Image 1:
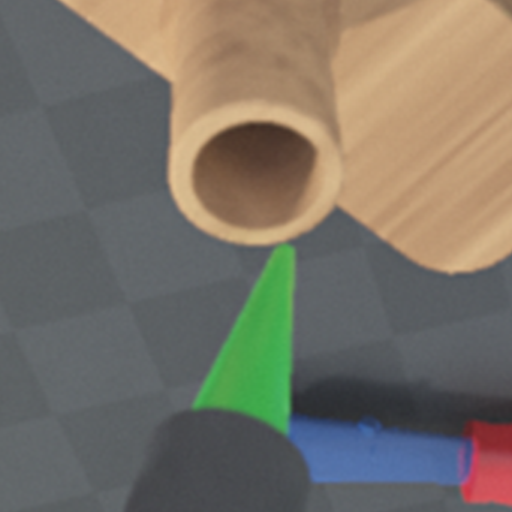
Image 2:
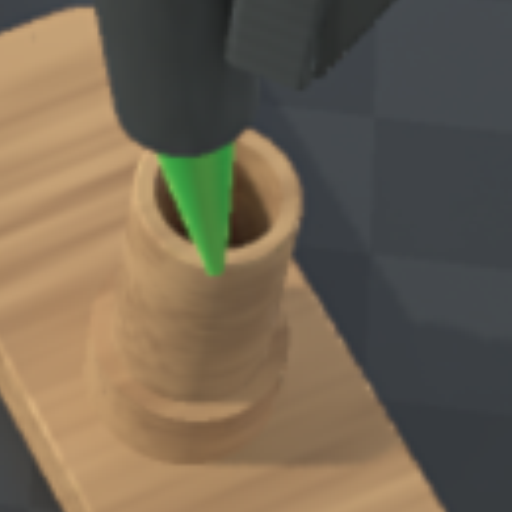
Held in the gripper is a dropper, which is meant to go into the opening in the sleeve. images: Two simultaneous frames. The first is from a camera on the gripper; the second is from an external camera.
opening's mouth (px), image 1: (257, 176)
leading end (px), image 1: (284, 252)
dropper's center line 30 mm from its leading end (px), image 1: (224, 480)
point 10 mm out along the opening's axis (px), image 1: (261, 241)
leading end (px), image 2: (215, 268)
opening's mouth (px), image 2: (218, 192)
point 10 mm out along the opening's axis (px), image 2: (228, 142)
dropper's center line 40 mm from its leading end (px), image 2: (174, 26)
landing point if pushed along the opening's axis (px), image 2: (214, 272)
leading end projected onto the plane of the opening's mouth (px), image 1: (284, 246)
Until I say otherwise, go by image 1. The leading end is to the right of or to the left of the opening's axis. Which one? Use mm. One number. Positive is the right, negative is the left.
2
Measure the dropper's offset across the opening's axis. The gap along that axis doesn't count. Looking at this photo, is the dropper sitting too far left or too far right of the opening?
It's sitting too far right.
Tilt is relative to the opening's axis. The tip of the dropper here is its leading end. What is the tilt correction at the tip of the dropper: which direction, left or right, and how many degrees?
Left, 12°
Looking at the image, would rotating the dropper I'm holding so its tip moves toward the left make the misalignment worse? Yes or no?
No
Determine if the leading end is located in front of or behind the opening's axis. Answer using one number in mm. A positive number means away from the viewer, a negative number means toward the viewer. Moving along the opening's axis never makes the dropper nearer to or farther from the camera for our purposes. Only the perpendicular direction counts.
9
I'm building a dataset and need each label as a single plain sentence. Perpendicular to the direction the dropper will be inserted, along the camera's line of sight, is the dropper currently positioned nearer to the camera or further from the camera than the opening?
It is positioned further from the camera.
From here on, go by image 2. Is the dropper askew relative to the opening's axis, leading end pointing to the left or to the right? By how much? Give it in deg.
right, 12°
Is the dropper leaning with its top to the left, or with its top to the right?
Top to the left
